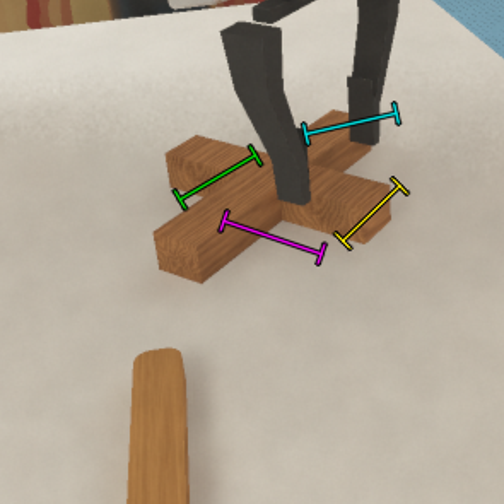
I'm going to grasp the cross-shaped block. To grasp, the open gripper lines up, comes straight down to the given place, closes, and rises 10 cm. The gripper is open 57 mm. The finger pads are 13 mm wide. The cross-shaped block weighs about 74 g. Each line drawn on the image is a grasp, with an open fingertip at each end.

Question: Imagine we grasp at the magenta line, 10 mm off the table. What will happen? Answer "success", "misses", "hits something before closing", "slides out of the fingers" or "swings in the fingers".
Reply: hits something before closing
